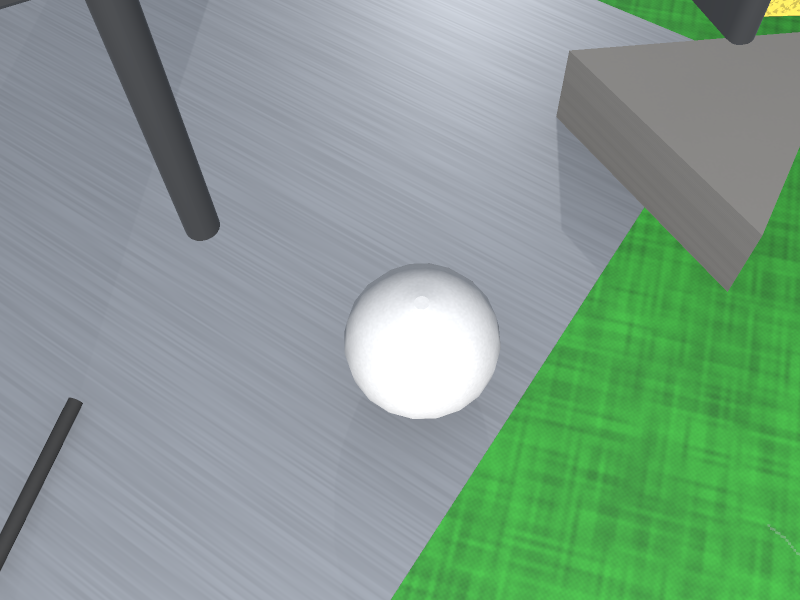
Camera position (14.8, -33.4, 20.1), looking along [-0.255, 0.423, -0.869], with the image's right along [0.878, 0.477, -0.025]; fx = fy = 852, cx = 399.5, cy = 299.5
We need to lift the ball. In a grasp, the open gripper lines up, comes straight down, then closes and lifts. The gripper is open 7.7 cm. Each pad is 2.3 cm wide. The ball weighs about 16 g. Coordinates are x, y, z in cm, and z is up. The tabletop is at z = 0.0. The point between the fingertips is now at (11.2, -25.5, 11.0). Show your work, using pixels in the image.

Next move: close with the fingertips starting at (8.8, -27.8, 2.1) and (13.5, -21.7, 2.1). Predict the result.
Open fingertips: (305, 390) and (599, 271)
Their height above the table: 2.1 cm
Way in: clear.
The fingers overlap it by 1.6 cm from their tips.
Width at the pads: 3.5 cm
Once gripped, the pads press on it about 10° from head-on.
Weight: about 16 g
Center of mass: (422, 341), 0.2 cm horizontally from the middle of where it's gripped
The pads can hold that.
Answer: It's held firmly, and lifts cleanly.
